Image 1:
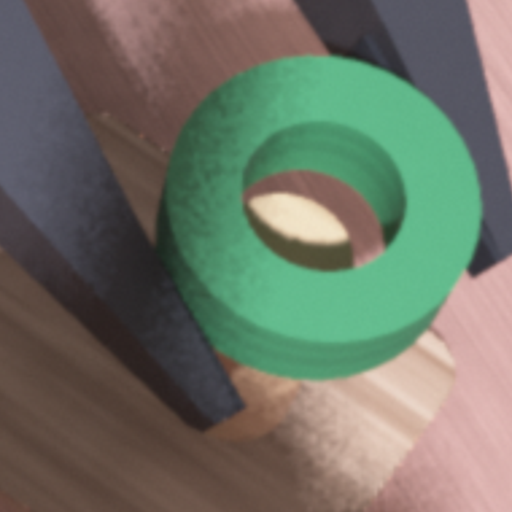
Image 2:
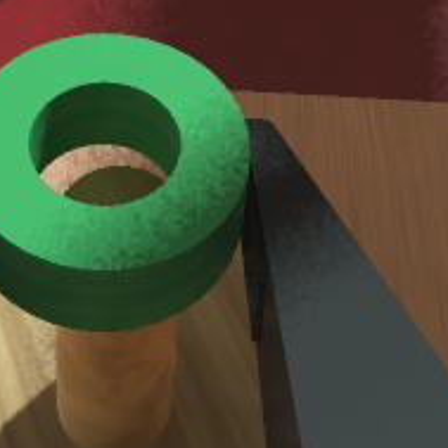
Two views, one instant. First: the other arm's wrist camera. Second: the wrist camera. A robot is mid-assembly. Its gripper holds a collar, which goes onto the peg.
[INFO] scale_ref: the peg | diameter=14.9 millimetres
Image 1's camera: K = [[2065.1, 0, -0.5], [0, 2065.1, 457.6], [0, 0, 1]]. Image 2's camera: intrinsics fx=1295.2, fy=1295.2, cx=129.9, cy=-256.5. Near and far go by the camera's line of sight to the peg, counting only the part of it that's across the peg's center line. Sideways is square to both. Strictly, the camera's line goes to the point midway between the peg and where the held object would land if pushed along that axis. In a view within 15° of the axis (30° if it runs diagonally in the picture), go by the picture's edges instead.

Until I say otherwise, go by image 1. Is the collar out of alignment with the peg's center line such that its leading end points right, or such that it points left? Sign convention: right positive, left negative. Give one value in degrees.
0.0
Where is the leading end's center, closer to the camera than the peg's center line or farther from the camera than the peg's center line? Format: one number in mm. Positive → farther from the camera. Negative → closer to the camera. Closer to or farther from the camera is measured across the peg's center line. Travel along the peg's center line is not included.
1.5
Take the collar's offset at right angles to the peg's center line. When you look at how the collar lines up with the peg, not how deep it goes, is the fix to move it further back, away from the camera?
No
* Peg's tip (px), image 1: (283, 258)
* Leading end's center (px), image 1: (304, 241)
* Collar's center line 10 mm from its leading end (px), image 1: (322, 198)
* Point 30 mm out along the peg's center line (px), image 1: (338, 121)
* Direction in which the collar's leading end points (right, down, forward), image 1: [-0.04, 0.32, 0.95]
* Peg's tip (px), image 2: (120, 219)
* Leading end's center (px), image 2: (103, 204)
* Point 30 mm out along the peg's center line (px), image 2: (127, 32)
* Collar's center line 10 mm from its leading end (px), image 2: (104, 145)
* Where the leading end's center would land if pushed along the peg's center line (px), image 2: (103, 217)
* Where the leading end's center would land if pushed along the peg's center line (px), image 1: (300, 250)
